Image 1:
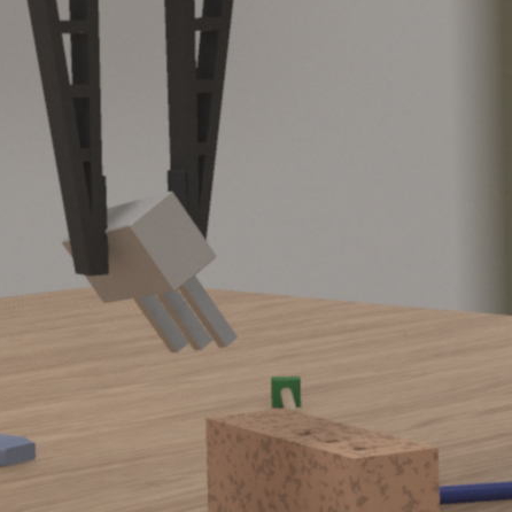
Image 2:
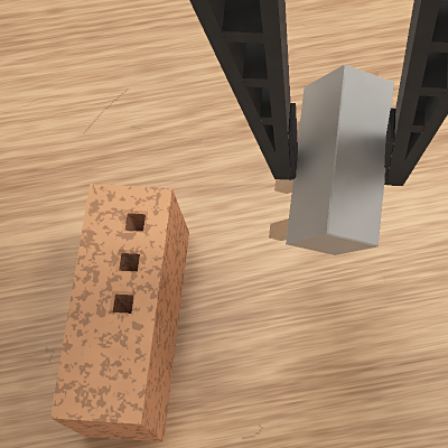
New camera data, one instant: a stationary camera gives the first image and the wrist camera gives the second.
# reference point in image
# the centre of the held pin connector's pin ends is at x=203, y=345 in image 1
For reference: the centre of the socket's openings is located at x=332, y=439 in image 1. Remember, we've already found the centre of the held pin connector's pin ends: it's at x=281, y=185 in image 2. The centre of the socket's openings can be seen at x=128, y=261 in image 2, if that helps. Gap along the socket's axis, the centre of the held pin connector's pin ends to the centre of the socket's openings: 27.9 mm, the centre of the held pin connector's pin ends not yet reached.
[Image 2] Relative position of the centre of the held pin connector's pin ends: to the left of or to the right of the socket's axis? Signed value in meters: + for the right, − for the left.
0.0440
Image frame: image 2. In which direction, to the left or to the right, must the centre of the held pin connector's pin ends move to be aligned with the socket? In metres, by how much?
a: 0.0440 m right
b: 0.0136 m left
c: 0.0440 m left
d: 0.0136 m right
c
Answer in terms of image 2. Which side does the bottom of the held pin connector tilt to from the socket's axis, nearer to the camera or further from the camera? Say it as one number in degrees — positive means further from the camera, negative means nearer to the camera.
23
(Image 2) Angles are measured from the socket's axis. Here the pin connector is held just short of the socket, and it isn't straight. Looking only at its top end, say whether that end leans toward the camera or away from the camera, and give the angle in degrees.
Toward the camera, 23°
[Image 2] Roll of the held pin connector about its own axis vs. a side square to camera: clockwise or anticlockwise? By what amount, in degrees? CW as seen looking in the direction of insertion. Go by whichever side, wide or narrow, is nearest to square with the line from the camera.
Clockwise, 31°
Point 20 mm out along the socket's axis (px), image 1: x=330, y=357
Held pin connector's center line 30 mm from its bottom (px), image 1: x=129, y=237
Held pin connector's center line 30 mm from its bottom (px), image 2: x=347, y=160
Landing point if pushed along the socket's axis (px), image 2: x=285, y=227
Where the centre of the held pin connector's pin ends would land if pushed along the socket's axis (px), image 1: x=207, y=468
